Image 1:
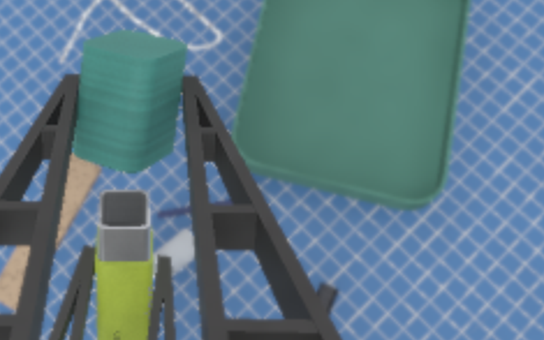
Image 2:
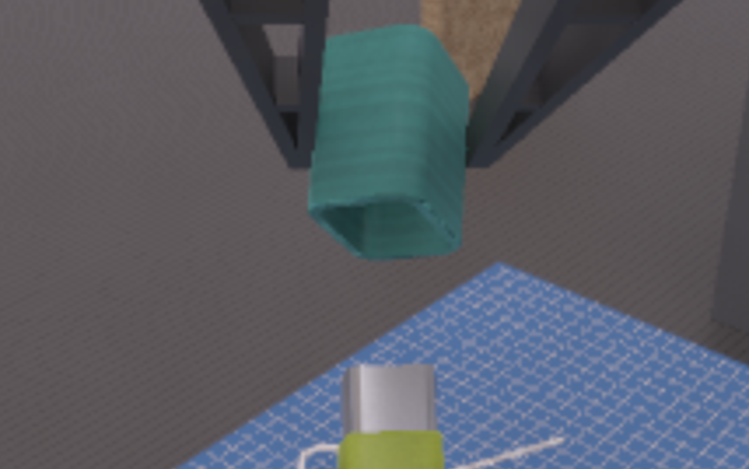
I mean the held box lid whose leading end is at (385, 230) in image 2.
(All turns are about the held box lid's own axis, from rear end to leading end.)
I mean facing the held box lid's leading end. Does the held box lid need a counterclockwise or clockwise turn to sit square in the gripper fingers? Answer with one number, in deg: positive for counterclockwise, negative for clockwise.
-27
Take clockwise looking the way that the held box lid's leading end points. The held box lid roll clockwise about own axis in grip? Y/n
yes
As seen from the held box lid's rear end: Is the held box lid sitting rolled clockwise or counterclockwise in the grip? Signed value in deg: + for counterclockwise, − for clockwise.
-27
